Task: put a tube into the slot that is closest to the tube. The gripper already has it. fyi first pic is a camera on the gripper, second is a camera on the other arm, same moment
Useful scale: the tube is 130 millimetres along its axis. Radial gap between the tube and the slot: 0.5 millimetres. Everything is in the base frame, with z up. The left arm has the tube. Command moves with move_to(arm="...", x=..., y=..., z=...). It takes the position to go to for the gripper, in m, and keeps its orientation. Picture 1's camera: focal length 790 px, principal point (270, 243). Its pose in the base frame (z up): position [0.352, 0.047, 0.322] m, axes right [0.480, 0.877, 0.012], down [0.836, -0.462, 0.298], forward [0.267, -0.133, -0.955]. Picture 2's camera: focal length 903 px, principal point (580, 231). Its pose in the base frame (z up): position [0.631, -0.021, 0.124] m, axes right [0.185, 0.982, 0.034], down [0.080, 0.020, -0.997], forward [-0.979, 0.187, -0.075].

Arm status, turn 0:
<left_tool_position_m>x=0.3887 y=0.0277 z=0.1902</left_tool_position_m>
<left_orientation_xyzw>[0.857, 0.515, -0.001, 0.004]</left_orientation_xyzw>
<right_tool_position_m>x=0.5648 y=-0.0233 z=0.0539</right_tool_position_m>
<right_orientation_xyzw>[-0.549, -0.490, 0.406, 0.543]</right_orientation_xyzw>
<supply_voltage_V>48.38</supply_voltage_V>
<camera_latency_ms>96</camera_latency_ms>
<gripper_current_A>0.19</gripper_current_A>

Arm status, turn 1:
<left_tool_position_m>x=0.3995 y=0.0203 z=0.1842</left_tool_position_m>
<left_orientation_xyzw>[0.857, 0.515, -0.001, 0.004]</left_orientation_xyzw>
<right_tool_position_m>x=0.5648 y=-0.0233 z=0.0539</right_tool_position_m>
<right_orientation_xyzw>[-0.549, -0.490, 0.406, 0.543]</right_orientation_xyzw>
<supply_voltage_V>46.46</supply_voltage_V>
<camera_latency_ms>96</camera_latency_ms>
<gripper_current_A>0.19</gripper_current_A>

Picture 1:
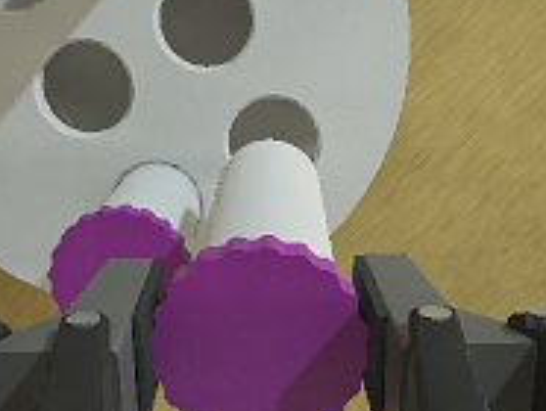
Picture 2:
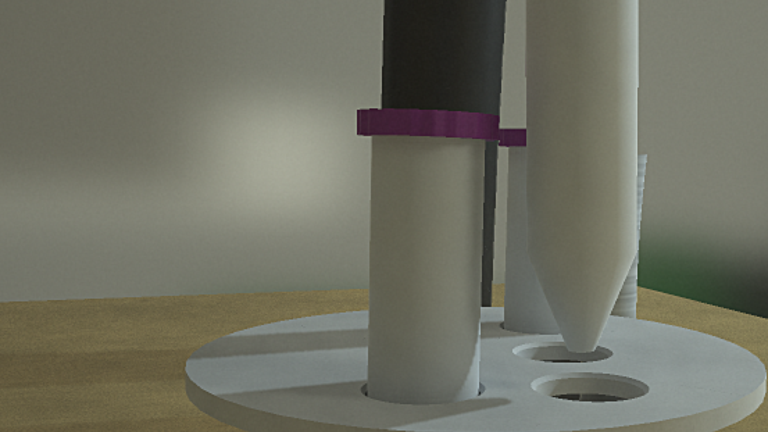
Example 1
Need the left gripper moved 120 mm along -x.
move_to(arm="left", x=0.2795, y=0.0203, z=0.1842)
